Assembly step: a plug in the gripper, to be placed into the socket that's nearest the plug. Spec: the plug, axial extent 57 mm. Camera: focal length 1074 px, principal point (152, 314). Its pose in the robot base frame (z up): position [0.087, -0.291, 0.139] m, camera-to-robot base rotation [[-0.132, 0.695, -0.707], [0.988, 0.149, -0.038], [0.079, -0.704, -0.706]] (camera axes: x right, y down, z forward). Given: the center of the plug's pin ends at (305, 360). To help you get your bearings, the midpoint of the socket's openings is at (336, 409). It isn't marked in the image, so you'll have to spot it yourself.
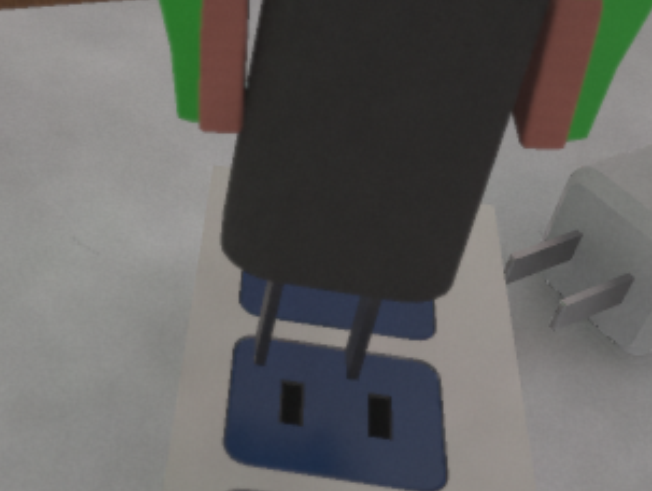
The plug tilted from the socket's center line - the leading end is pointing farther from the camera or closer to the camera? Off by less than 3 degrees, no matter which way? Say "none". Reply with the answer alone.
closer
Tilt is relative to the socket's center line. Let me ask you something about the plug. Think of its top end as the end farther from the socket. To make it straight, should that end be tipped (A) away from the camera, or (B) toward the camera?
B
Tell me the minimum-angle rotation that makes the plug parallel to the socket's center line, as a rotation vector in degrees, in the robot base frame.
[1, 10, 0]
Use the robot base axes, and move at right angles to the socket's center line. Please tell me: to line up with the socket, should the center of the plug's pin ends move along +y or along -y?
+y
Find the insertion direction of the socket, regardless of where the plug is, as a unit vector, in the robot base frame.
[0.00, 0.00, -1.00]
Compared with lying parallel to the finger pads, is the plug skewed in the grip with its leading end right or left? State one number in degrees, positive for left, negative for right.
+6.9
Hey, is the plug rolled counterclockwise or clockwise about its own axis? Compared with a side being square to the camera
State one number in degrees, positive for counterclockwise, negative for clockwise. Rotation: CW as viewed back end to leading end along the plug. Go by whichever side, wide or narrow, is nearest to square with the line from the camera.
+9.6
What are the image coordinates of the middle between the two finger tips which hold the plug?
(376, 117)
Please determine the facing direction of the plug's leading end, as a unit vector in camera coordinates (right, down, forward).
[-0.12, 0.81, 0.58]
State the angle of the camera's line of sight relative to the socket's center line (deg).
42.2 degrees
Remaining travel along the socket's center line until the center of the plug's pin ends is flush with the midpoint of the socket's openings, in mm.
8.6 mm
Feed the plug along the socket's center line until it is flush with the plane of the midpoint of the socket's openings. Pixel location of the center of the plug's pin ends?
(294, 401)
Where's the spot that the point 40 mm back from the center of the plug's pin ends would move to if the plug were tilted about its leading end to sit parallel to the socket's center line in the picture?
(369, 118)
